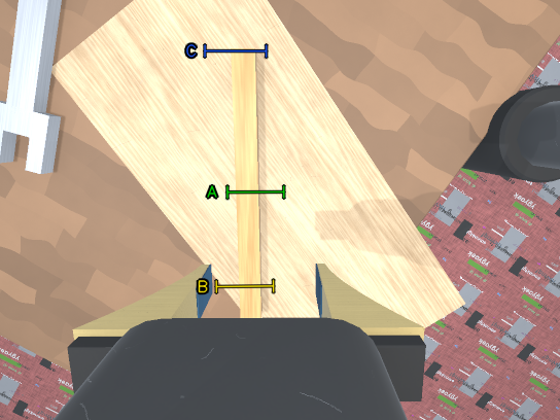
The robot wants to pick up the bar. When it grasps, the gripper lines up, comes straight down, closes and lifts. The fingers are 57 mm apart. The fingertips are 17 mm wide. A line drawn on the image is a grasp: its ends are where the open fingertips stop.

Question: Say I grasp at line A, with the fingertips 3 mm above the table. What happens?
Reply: It's held firmly, and lifts cleanly.
